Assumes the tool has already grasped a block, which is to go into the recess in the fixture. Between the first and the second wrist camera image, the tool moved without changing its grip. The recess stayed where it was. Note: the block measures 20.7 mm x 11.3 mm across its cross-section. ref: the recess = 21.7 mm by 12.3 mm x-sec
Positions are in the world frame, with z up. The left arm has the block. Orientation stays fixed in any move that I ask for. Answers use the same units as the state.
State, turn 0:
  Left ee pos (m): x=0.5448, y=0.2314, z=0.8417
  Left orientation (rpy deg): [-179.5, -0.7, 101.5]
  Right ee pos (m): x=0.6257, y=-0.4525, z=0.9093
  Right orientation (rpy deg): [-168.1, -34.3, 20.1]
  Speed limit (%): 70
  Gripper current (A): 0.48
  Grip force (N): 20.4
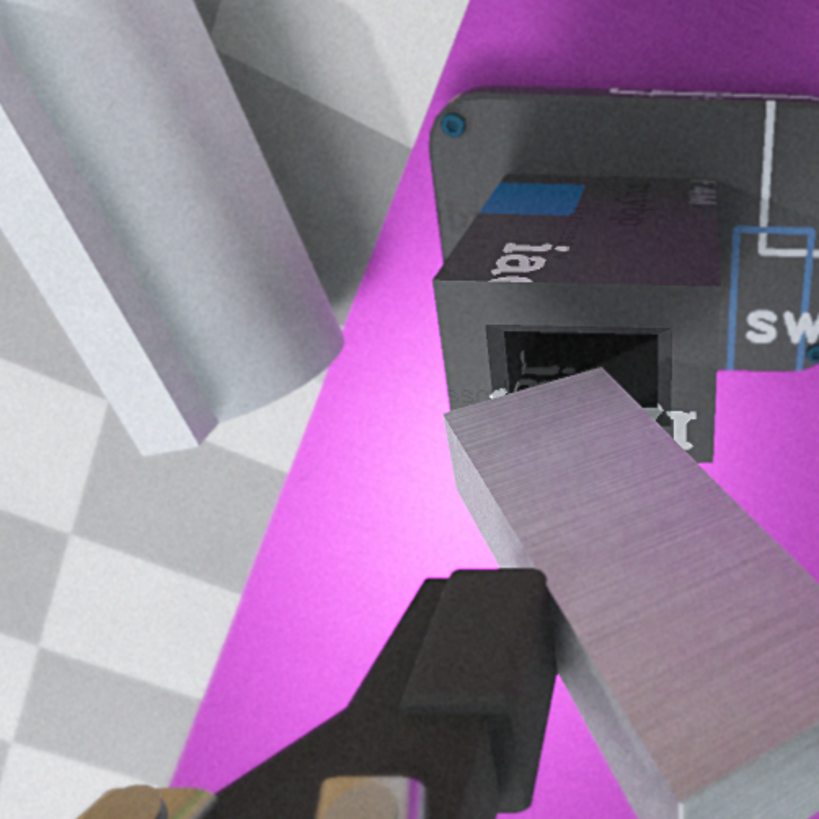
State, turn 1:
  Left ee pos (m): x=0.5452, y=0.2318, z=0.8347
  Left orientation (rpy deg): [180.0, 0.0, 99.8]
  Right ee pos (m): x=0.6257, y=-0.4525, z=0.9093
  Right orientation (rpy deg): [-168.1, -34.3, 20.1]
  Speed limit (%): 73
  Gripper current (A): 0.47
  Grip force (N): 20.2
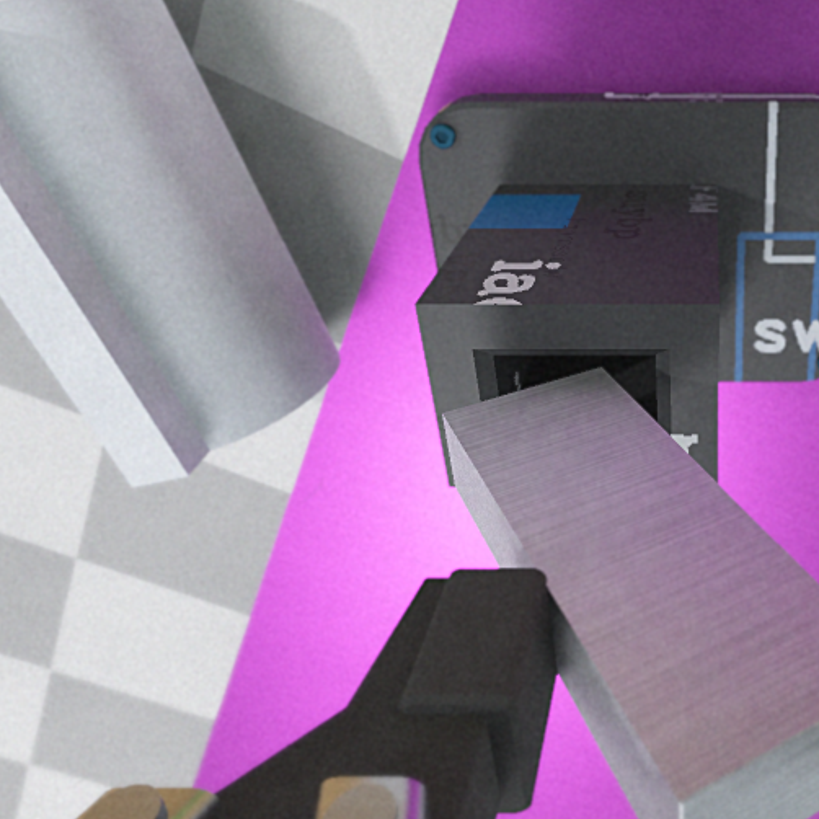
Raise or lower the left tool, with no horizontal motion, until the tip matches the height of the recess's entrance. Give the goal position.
x=0.5452, y=0.2318, z=0.8281
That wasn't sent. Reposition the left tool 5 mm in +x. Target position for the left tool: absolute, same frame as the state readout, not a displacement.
x=0.5502, y=0.2318, z=0.8347
